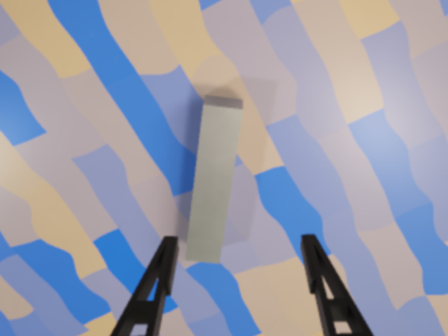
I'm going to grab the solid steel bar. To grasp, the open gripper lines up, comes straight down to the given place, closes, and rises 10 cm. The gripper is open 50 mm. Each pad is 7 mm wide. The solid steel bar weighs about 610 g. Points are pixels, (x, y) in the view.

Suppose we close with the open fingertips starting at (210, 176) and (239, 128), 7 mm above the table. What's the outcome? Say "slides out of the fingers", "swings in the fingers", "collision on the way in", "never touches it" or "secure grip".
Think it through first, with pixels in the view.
Way in: a finger hits the solid steel bar at (212, 187).
Answer: collision on the way in
